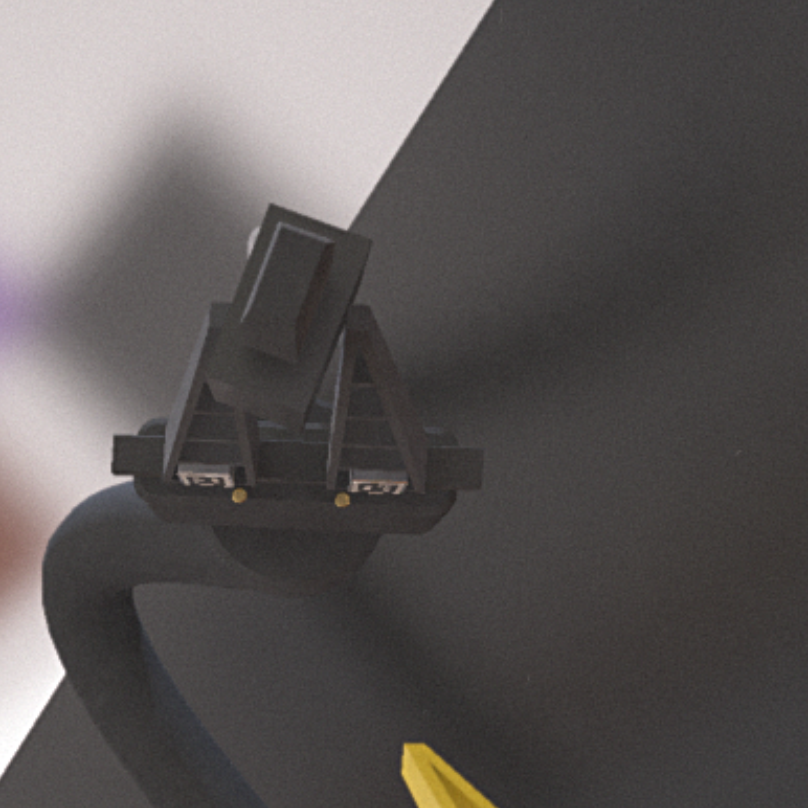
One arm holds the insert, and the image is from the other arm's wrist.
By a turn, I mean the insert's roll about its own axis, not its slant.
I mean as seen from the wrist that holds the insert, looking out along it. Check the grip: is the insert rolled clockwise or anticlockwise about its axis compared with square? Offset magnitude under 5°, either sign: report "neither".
Anticlockwise
